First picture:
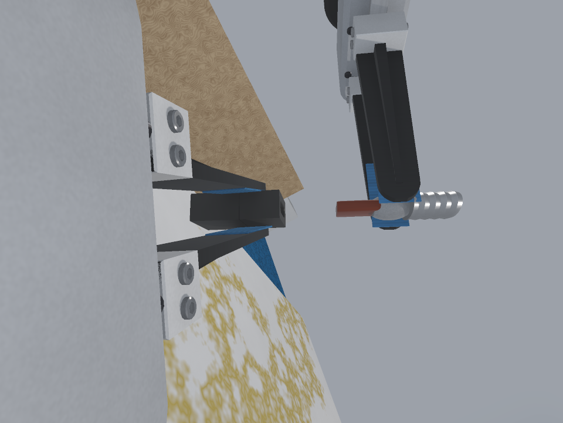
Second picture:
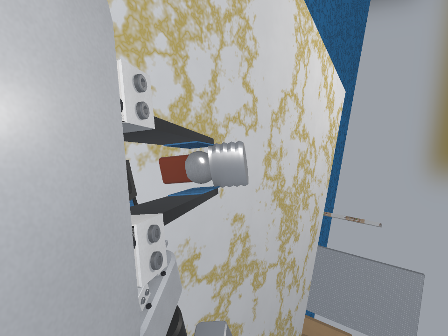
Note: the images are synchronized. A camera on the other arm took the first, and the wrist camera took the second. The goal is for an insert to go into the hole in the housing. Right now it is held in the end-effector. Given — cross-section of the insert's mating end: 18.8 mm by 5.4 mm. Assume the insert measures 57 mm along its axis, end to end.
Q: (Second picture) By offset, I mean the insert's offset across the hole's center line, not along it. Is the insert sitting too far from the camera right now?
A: No
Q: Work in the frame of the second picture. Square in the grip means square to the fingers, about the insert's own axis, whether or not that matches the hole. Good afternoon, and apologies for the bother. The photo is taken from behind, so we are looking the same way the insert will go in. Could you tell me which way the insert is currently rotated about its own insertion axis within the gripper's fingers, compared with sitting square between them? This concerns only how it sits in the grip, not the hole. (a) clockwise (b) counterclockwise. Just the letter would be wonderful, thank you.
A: b
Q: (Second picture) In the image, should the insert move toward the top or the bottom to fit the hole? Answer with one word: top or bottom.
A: bottom
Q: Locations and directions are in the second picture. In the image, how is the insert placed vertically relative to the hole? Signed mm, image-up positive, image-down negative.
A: +5.0 mm
